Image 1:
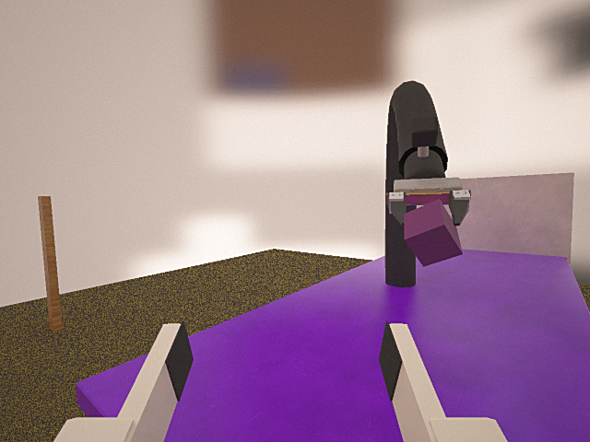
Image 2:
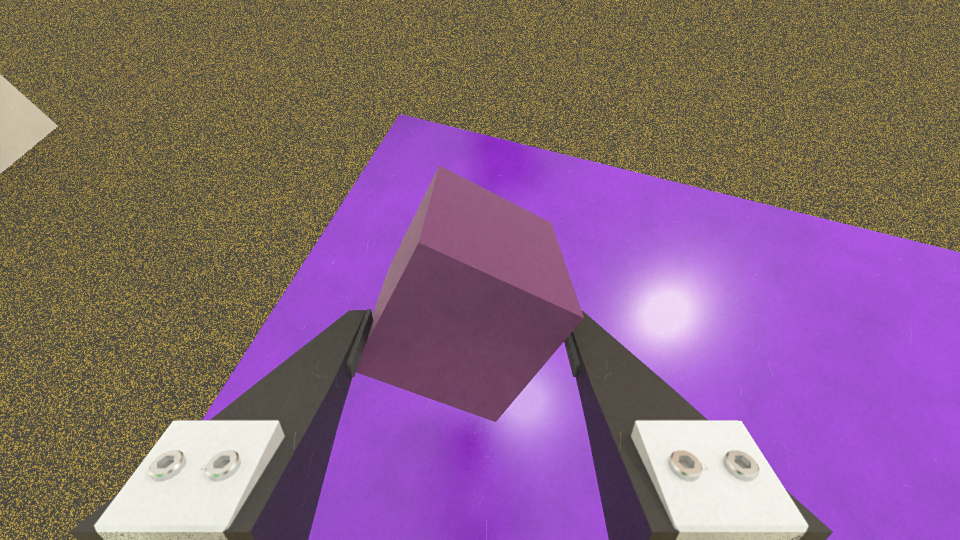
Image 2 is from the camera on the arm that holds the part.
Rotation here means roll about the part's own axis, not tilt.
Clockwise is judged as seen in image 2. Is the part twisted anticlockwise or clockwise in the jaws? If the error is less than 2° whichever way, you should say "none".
Clockwise
